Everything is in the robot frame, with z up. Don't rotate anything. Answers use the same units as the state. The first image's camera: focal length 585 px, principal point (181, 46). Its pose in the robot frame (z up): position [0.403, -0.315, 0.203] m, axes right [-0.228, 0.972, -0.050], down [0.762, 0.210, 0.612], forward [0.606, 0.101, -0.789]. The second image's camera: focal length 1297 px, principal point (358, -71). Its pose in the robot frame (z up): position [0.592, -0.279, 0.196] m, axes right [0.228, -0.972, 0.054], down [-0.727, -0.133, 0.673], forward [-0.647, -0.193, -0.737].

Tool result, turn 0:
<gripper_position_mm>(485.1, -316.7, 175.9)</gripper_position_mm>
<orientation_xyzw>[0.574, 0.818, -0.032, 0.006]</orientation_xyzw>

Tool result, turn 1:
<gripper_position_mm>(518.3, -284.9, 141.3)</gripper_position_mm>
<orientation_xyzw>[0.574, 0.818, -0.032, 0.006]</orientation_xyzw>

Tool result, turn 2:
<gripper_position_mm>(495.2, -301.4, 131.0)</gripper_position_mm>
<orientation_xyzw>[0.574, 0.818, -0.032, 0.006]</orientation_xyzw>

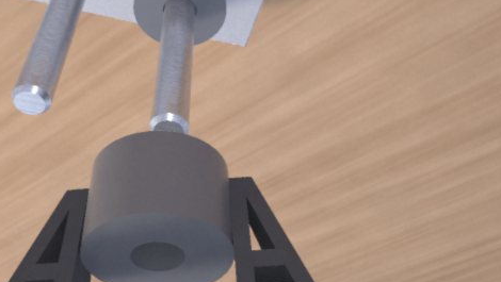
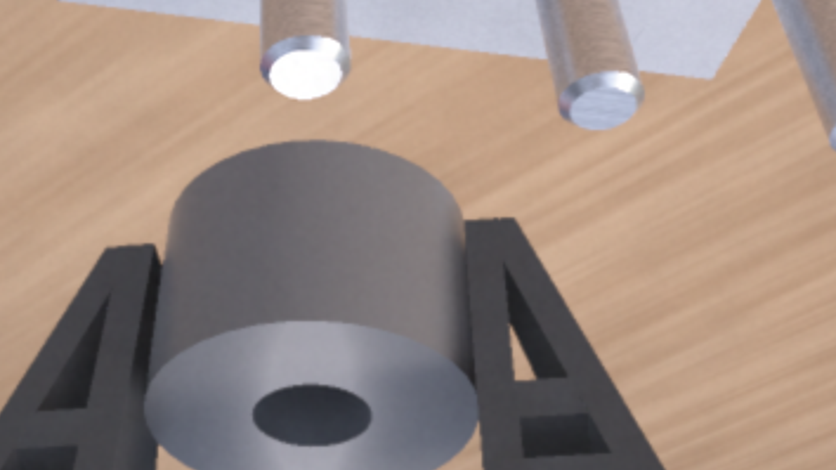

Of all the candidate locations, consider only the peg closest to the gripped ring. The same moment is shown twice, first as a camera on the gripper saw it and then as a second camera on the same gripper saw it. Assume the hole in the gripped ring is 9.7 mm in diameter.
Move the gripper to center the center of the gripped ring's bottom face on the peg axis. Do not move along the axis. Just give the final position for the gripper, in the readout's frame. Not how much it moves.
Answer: (498.9, -300.0, 131.0)

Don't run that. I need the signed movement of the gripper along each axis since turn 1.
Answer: (-23.1, -16.5, -10.3)

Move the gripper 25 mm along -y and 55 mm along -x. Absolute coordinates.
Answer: (440.2, -326.4, 131.0)
